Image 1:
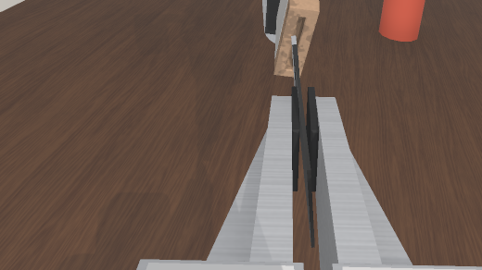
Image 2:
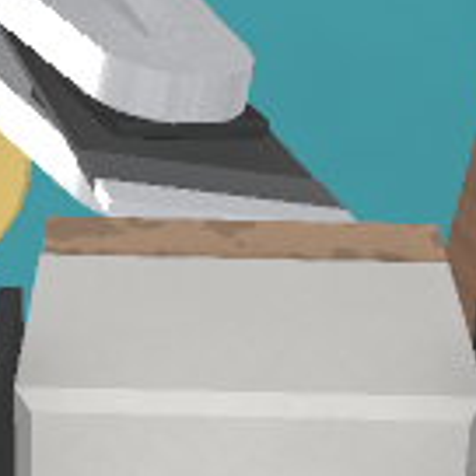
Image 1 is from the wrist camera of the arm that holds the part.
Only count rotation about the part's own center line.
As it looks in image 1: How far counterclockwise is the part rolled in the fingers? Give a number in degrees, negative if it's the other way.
5

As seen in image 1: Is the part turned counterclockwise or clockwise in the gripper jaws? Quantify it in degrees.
Counterclockwise, 5°

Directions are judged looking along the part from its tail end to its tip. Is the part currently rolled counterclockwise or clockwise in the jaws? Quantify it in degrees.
Counterclockwise, 5°

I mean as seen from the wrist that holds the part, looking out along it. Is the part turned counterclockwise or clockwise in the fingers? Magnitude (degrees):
Counterclockwise, 5°
